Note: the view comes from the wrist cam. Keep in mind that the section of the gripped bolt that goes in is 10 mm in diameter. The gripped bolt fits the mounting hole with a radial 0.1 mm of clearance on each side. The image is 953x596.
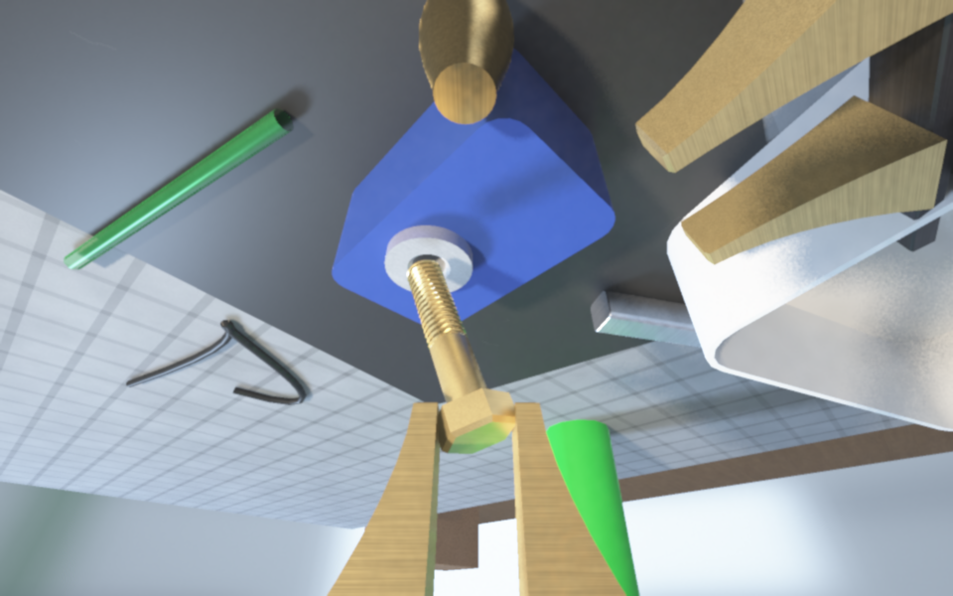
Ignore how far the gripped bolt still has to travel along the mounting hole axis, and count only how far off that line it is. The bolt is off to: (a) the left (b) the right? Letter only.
a
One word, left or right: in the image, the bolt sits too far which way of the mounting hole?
left
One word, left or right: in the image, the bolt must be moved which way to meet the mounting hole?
right
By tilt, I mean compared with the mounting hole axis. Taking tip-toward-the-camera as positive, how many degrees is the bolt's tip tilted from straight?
-4 degrees
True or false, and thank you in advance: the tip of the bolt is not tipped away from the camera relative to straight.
False
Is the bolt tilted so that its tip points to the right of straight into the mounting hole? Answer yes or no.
no
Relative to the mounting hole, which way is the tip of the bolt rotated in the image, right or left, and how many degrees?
Left, 18 degrees
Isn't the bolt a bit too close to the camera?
Yes
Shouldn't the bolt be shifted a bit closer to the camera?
No
